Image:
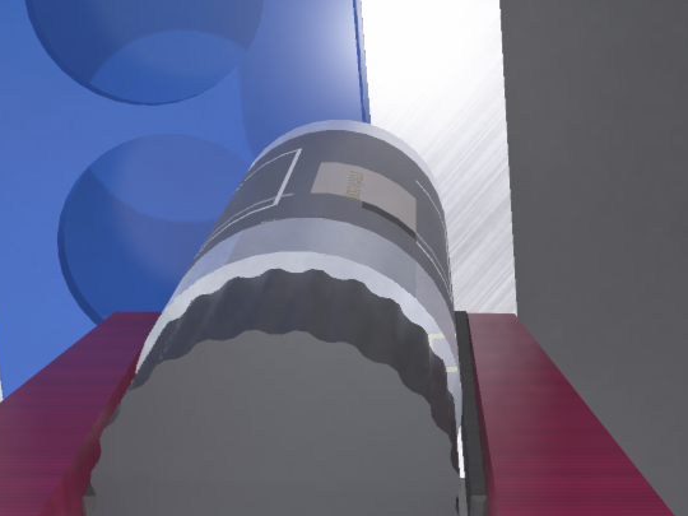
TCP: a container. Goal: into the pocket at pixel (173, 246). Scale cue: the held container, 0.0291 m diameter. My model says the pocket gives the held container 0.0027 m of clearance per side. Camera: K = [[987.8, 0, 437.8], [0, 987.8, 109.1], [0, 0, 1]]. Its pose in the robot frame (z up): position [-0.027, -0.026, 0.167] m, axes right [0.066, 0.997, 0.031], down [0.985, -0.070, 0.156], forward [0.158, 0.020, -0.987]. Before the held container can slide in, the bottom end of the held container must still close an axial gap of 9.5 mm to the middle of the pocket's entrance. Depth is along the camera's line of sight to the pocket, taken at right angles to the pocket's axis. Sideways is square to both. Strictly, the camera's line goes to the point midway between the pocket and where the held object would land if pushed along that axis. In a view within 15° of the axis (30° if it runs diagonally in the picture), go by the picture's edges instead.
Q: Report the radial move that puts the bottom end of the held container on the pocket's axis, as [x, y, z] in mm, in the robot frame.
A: [5.2, -26.4, 0.0]
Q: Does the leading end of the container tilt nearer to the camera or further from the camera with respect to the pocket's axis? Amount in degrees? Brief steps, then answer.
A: Leading end at (341, 216)
50 mm back along its center line: (302, 390)
If it were straight, that would be at (305, 361)
The difference has a component of 27.7 px further from the camera
At about 10.49 px/mm, that's 27.7 / 10.49 = 2.6 mm
Its tail end leans asin(2.6 / 50) = 3° that way, so its leading end points nearer to the camera
=> Nearer, 3°
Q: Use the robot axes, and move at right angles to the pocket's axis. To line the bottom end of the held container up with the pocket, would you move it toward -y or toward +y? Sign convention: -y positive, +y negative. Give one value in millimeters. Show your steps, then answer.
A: Move to the right ≈ -19.3 mm, along [0.54, 0.84, 0.00]
Move further from the camera ≈ 18.7 mm, along [0.84, -0.54, 0.00]
y: -19.3 × 0.84 + 18.7 × -0.54 = -26.3 mm
=> 26.3
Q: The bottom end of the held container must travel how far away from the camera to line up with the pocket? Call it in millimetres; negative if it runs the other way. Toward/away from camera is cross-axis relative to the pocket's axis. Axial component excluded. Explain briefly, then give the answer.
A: Leading end at (341, 216), pocket at (173, 246)
Gap along the axis ≈ 9.5 mm
Pushed straight in, it lands at (345, 200)
Its miss has a component of 120.7 px nearer to the camera
Scale that way ≈ 6.44 px/mm
Offset = 120.7 / 6.44 = 18.7 mm
=> 18.7
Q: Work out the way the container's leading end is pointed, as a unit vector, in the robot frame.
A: [-0.06, 0.01, -1.00]
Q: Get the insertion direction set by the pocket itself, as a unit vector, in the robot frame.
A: [0.00, 0.00, -1.00]
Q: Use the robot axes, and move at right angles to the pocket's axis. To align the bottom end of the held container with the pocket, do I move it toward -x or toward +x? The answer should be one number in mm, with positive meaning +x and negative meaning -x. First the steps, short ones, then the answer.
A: Move to the right ≈ -19.3 mm, along [0.54, 0.84, 0.00]
Move further from the camera ≈ 18.7 mm, along [0.84, -0.54, 0.00]
x: -19.3 × 0.54 + 18.7 × 0.84 = 5.3 mm
=> 5.3
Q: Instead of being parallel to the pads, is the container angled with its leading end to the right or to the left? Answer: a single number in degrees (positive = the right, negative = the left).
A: 1
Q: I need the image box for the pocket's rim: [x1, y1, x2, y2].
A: [57, 134, 288, 354]
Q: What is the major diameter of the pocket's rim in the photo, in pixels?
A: 232 px
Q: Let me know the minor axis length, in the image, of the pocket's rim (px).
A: 219 px
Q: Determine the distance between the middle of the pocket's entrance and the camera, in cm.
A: 15.6 cm
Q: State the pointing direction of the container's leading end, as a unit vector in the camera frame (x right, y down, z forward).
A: [-0.02, -0.21, 0.98]
